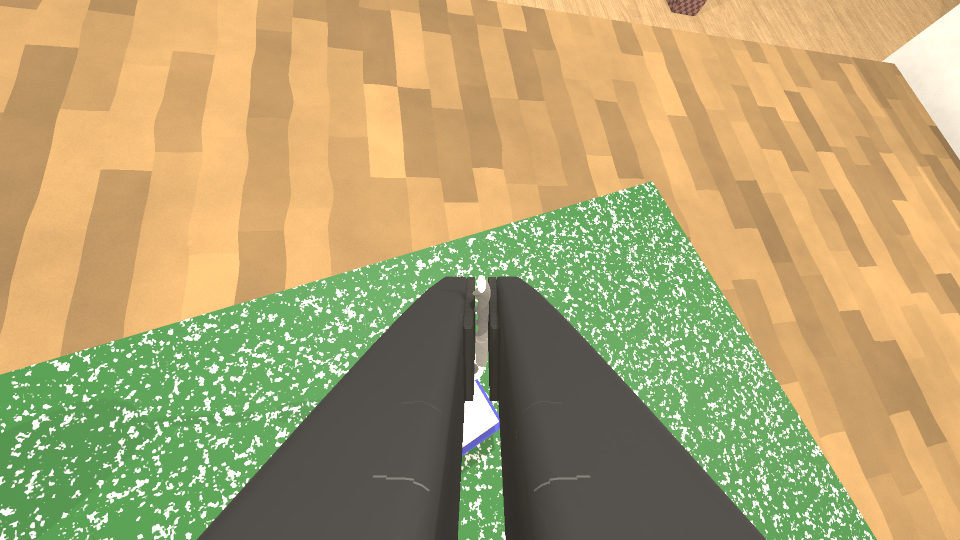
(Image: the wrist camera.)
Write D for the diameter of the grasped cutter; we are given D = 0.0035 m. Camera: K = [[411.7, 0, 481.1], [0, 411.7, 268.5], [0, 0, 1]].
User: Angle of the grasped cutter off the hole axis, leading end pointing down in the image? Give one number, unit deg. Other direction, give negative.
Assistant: 3
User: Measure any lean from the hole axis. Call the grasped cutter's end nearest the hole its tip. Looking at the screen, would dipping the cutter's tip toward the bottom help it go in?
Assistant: No
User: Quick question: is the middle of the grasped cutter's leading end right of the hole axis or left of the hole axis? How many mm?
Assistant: 0 mm
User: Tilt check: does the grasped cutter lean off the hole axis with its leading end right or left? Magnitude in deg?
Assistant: right, 15°
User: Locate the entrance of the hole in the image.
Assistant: (472, 368)
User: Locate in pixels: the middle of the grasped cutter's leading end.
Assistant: (481, 361)
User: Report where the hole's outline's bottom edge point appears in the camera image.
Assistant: (472, 374)
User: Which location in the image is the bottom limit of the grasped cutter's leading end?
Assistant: (481, 367)
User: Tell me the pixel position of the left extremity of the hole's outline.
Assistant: (467, 368)
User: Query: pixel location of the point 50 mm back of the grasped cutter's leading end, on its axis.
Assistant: (481, 303)
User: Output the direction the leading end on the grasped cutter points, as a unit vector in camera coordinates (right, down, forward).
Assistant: [0.00, 0.44, 0.90]
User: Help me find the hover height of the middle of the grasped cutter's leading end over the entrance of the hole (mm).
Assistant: 12 mm
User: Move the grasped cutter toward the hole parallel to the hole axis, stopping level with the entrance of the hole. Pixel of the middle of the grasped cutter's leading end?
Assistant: (472, 368)
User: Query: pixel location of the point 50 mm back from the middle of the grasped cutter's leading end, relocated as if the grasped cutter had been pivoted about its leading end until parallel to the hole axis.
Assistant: (542, 317)
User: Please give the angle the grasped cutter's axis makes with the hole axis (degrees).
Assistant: 15°
